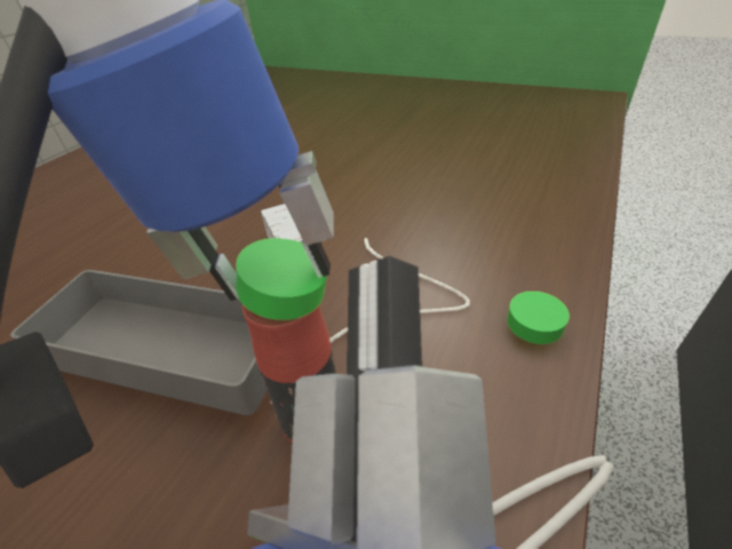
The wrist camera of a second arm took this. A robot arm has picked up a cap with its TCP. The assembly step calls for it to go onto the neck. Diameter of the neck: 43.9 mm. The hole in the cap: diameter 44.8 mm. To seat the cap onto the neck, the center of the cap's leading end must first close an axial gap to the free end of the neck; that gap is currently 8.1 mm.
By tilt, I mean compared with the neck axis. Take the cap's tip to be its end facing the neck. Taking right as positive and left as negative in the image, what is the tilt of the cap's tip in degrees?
-15°

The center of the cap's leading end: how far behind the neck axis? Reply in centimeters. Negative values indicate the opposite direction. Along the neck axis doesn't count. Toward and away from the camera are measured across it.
-0.1

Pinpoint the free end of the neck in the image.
(279, 298)

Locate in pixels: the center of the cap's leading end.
(280, 288)

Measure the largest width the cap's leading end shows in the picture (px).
88

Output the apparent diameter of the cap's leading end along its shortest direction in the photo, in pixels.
59

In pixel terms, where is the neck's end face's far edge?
(273, 276)

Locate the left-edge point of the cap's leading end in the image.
(236, 291)

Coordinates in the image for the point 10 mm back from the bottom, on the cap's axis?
(282, 275)

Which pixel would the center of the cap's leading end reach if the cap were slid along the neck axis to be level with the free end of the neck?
(283, 298)

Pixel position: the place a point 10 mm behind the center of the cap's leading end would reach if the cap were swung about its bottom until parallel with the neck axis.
(277, 275)

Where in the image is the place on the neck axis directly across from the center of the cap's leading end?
(276, 288)
